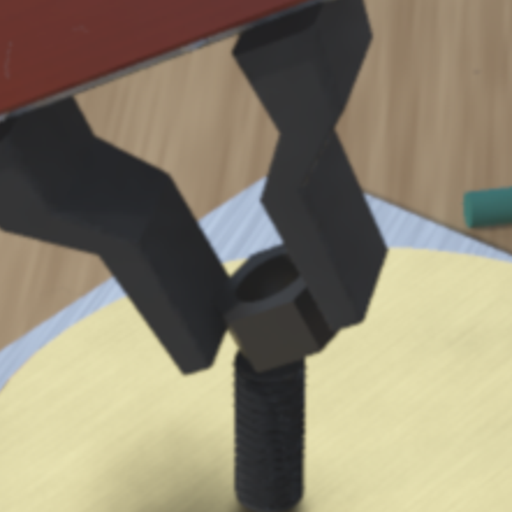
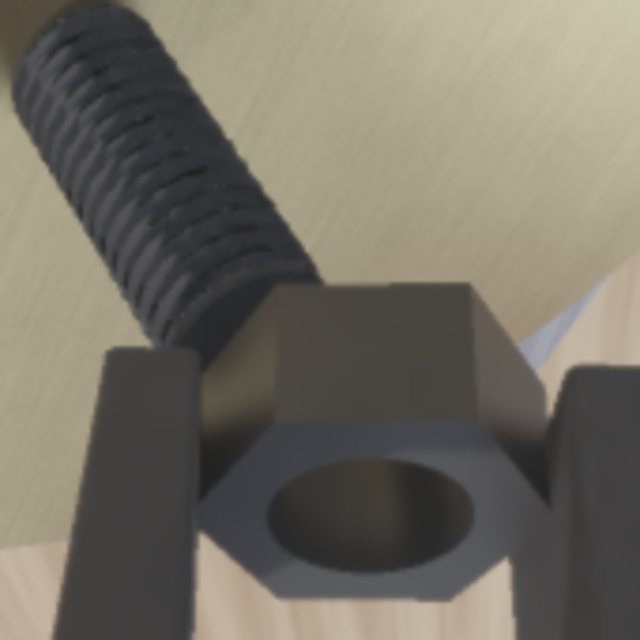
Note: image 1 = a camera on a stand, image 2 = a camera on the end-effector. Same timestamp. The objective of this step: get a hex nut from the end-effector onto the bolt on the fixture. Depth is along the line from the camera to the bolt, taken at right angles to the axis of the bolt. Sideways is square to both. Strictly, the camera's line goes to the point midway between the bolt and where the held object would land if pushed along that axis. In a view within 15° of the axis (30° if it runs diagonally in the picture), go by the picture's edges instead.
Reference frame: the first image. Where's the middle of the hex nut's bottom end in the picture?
[300, 328]
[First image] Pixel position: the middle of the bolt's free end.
[269, 357]
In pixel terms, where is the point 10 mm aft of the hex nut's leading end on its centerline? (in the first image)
[271, 278]
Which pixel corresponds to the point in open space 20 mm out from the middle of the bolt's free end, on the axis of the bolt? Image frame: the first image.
[269, 251]
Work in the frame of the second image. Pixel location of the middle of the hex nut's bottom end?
[367, 383]
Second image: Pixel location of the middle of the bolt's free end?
[252, 337]
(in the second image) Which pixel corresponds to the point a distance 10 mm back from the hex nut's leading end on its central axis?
[370, 516]
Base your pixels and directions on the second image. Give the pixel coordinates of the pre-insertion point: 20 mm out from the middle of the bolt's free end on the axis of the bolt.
[403, 575]
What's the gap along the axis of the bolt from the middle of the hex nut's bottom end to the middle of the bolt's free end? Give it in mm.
6 mm
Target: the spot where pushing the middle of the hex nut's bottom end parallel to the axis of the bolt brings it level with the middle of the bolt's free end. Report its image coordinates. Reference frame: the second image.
[320, 313]
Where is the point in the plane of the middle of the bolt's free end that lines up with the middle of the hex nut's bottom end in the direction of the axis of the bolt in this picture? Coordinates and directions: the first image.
[299, 361]
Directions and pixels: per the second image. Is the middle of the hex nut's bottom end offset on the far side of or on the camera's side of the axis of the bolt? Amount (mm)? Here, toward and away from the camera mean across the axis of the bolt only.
far side, 2 mm
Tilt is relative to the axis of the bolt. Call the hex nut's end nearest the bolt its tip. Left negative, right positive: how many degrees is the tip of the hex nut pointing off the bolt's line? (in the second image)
25°
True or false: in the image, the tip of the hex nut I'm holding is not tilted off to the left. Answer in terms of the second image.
True
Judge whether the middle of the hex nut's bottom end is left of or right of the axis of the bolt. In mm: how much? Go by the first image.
right, 5 mm
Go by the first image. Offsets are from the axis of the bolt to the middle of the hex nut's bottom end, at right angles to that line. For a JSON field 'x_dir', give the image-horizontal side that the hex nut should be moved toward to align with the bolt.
left
